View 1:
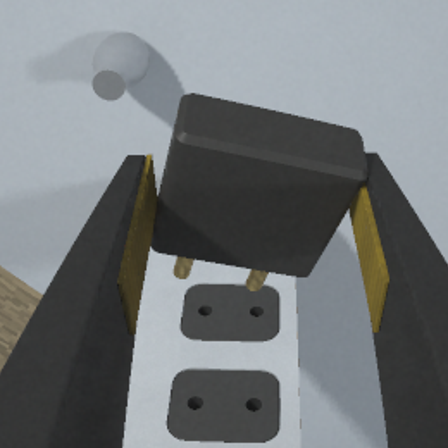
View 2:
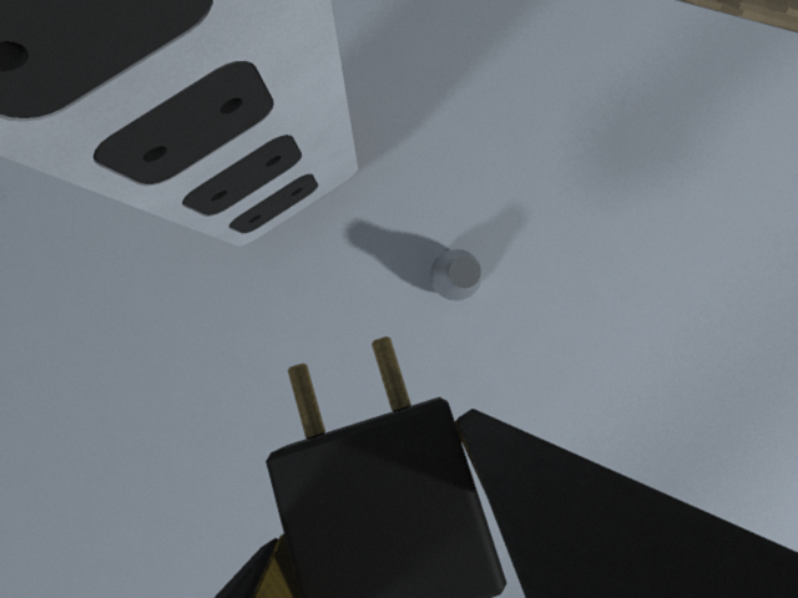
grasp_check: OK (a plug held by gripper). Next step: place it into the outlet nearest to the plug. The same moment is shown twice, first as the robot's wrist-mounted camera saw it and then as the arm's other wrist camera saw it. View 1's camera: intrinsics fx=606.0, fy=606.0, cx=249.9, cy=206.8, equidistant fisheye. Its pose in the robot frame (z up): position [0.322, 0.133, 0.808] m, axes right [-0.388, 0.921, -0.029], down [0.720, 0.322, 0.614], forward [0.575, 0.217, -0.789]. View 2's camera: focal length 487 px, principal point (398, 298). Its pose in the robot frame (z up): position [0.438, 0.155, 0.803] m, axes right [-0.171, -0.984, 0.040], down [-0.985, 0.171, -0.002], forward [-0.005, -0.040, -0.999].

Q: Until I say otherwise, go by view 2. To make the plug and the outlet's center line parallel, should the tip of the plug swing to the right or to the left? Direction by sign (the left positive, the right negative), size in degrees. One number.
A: +17

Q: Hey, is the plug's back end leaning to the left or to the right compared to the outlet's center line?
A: left

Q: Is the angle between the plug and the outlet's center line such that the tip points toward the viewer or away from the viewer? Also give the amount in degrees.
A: away, 9°

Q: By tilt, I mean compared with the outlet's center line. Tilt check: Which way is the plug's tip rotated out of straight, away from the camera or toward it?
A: The tip is rotated 9° away from the camera.

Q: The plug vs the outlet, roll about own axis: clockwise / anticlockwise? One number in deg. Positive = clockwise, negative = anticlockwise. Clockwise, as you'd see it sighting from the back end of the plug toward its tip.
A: -2

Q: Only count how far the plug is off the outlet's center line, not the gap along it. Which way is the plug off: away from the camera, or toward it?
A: away

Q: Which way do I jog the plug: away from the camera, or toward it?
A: toward
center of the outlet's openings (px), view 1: (224, 404)
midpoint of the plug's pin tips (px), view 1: (217, 279)
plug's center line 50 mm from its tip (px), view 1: (272, 140)
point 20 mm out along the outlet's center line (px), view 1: (221, 367)
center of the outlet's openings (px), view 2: (193, 130)
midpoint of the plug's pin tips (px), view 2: (338, 352)
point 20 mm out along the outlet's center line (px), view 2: (245, 209)
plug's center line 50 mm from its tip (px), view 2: (408, 593)
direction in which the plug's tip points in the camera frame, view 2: [-0.30, -0.94, 0.17]
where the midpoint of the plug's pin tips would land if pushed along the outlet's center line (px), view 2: (193, 132)
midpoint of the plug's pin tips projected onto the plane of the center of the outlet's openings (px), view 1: (226, 401)
